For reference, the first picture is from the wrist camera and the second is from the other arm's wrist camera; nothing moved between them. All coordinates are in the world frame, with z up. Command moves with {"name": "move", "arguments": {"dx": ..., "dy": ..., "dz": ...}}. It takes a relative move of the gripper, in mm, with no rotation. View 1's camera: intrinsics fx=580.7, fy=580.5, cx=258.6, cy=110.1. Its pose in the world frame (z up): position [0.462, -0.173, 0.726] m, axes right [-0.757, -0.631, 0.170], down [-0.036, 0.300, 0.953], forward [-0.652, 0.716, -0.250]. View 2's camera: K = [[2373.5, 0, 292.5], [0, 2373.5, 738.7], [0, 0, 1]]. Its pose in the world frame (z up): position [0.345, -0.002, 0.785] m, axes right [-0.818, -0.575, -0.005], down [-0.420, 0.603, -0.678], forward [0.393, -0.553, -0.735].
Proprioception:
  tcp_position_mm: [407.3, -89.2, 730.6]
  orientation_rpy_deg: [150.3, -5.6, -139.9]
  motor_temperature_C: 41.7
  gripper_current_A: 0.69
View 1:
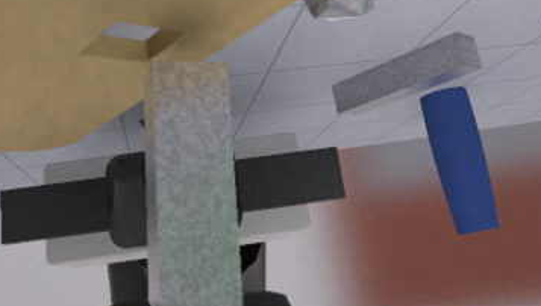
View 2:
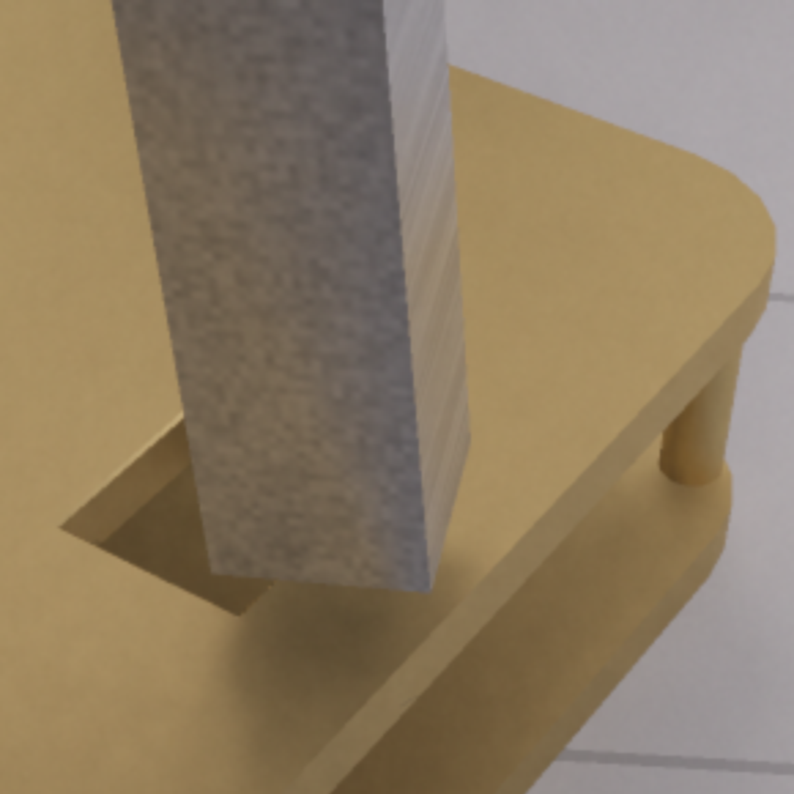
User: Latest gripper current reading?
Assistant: 0.69 A

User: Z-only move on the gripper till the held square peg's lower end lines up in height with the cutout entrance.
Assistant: {"name": "move", "arguments": {"dx": 0.0, "dy": 0.0, "dz": -4.7}}
